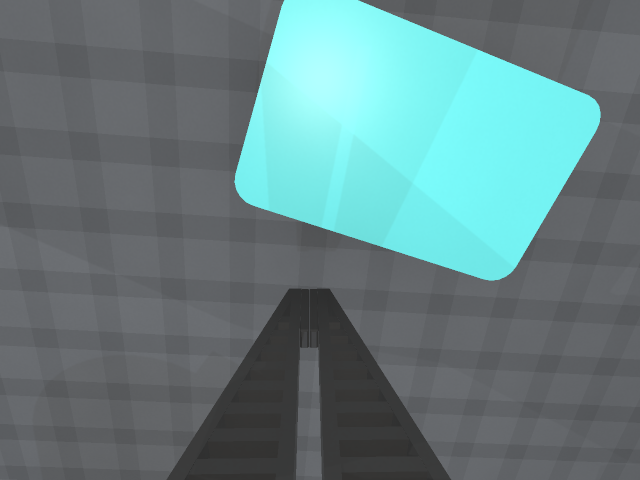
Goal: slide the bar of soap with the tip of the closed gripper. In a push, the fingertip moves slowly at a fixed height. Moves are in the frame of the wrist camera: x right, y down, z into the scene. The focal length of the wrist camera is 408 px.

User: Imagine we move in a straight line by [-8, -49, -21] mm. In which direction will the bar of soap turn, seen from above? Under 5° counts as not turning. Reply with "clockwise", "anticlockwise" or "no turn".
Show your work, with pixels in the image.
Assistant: The push goes from [309, 296] to [278, 124].
In the image, it goes mostly up.
The center of mass is at [403, 144].
The push's line passes left of the center of mass.
Pushing up, left of the center of mass, turns it clockwise.
Answer: clockwise

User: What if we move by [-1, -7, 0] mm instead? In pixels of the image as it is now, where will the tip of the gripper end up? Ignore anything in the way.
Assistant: [307, 274]

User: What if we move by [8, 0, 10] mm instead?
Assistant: [334, 292]
